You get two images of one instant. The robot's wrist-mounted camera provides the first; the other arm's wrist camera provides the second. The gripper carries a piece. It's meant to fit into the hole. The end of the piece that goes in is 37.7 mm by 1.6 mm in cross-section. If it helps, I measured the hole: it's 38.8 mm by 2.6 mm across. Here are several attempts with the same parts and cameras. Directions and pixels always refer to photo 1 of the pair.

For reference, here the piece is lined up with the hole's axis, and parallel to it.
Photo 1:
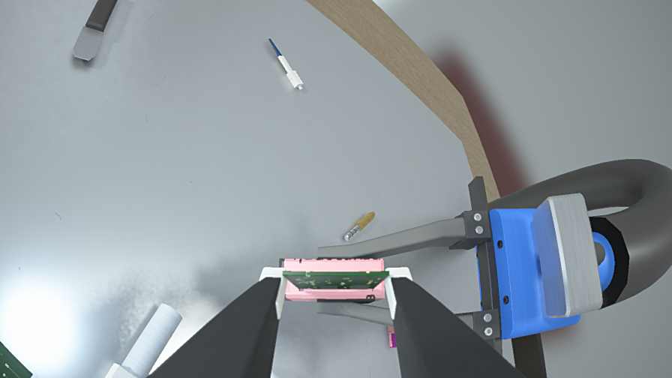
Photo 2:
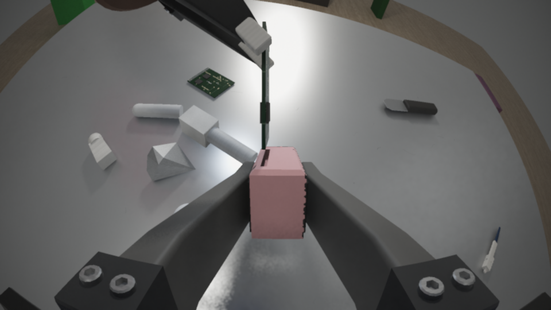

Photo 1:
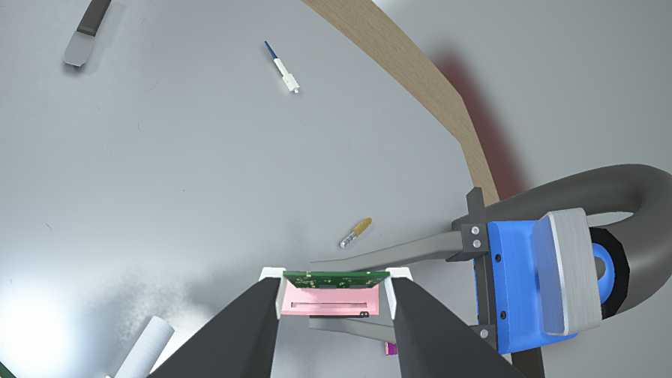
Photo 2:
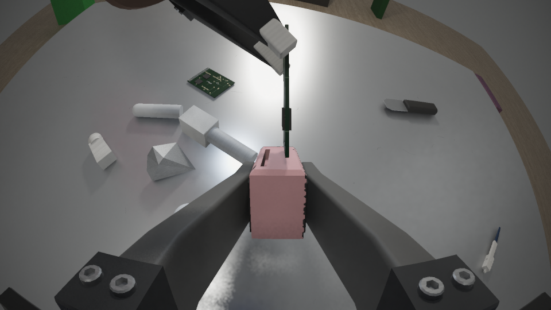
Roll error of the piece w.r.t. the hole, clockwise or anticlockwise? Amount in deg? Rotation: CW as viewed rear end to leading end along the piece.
0.0°

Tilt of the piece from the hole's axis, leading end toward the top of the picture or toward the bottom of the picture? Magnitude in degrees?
0.4° up

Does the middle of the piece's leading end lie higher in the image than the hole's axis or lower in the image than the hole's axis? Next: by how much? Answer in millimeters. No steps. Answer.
9.2 mm higher

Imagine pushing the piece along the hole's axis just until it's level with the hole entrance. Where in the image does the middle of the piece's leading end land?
(334, 288)
